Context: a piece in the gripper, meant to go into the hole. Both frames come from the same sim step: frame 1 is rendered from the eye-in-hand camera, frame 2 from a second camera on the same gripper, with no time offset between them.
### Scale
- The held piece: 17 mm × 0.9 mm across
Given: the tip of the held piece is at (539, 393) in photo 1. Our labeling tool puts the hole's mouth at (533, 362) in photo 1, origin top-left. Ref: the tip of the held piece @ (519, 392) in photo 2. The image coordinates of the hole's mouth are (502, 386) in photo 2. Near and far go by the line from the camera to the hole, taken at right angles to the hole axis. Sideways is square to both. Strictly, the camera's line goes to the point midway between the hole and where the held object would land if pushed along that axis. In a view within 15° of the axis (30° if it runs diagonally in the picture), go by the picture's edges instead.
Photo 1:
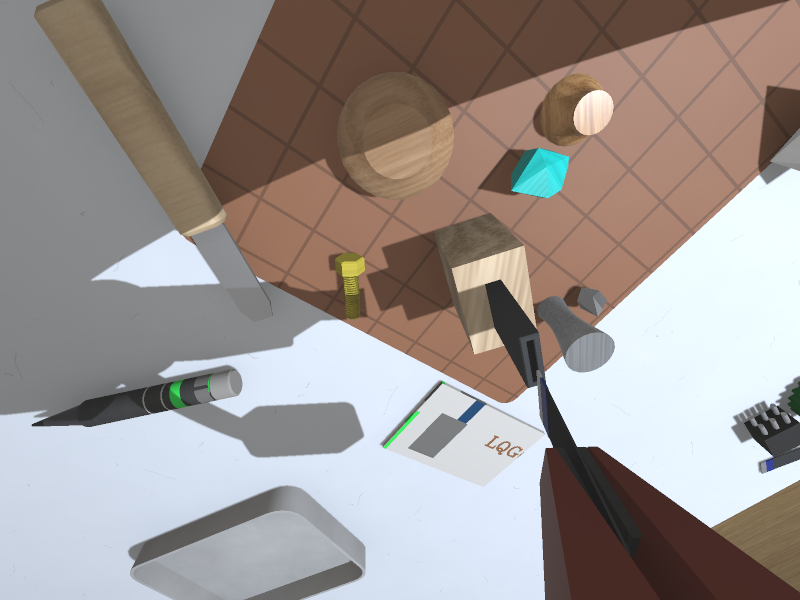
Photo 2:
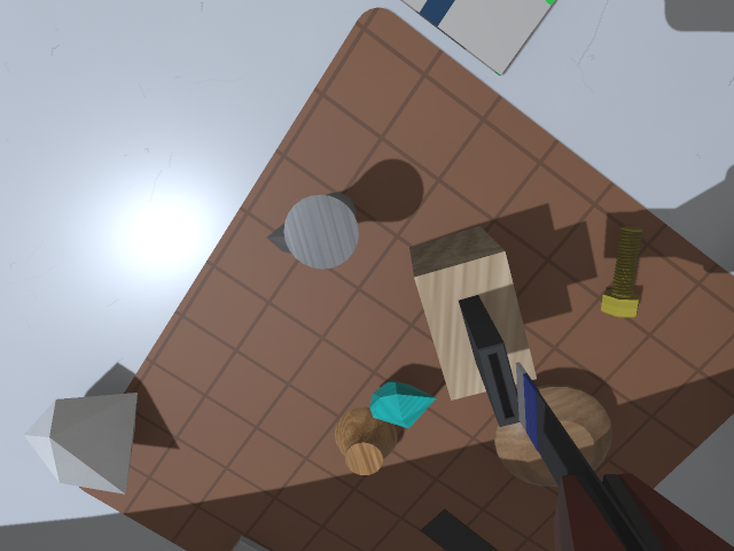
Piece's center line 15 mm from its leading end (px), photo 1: (554, 425)
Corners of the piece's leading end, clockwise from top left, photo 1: (536, 370), (539, 370), (542, 416), (539, 416)
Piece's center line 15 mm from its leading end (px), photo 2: (549, 439)
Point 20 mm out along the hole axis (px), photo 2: (522, 432)
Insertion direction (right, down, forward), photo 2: [0.05, -0.27, 0.96]
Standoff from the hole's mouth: 10 mm
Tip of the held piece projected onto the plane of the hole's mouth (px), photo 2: (509, 371)
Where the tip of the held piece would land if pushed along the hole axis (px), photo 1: (527, 372)
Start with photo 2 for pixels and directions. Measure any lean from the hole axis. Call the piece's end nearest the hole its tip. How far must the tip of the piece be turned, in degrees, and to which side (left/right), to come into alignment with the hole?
5 degrees, right
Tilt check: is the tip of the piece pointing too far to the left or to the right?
left
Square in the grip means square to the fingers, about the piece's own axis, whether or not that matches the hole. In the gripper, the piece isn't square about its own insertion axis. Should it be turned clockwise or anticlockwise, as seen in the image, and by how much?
clockwise, 9°
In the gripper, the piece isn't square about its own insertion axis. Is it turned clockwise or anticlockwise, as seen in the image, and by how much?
anticlockwise, 9°
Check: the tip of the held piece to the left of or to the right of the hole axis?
Right
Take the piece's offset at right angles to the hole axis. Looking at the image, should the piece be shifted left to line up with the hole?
Yes
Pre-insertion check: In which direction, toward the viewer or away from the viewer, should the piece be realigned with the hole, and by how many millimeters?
Away from the viewer, 3 mm
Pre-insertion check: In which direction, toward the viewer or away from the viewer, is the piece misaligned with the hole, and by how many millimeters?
Toward the viewer, 3 mm
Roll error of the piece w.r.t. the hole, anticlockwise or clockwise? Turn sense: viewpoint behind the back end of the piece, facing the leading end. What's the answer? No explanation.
Clockwise
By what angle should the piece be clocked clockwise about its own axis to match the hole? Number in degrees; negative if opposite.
-7
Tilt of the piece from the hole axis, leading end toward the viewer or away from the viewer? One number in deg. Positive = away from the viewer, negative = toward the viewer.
-13
